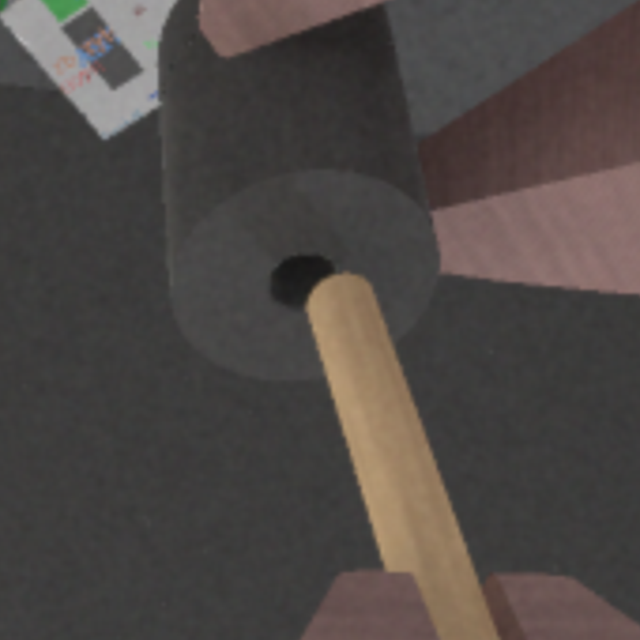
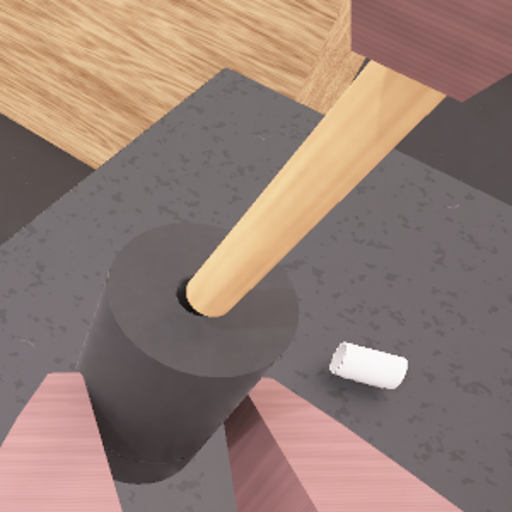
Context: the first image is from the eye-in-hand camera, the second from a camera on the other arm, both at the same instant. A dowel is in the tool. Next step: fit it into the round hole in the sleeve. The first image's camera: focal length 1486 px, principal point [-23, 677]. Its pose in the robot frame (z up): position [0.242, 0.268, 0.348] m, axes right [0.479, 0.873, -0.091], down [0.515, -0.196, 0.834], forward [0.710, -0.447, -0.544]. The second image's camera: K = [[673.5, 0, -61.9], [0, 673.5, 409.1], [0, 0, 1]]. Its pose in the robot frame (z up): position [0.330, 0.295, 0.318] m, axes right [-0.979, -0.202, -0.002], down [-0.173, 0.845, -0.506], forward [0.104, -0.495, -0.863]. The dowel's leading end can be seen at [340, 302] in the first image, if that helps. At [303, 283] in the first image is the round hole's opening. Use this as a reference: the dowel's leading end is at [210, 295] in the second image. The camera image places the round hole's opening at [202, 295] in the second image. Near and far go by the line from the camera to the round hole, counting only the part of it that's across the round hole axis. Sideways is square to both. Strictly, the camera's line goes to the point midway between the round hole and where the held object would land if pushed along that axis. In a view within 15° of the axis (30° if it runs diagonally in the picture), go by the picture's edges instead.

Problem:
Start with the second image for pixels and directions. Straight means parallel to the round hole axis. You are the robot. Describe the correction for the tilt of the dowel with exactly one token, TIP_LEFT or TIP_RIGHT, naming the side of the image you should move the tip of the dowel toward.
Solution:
TIP_RIGHT
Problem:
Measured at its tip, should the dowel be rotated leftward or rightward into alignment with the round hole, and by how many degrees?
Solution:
Rightward, 7°
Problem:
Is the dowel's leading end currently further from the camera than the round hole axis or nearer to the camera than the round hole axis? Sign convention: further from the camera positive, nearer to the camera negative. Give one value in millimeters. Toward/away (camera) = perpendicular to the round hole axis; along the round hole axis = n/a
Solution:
-2.2
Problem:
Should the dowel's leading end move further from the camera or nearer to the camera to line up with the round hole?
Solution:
Further
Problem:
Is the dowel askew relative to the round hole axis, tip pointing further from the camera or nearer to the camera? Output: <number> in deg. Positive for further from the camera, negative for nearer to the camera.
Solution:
4
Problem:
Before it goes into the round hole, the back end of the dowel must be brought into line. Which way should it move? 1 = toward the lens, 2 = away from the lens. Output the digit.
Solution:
2
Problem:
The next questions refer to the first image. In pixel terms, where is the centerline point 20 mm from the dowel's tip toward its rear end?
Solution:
[402, 488]
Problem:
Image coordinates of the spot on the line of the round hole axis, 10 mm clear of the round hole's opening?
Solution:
[316, 382]
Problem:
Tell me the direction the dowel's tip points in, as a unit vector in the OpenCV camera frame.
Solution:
[-0.02, -0.73, 0.69]
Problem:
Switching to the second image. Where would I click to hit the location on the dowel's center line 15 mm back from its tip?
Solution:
[301, 194]
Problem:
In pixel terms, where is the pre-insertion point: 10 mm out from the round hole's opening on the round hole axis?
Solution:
[242, 225]
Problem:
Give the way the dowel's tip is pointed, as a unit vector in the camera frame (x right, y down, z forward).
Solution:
[-0.06, 0.33, 0.94]
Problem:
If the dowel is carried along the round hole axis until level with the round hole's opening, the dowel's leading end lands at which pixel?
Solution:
[199, 313]
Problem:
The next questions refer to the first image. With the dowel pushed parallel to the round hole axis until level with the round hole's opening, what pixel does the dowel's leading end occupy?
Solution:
[335, 273]
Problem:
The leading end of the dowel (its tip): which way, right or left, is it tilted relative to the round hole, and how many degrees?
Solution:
Left, 5°
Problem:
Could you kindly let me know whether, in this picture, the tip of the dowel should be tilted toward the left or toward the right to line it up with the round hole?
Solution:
The tip should be tilted toward the right.
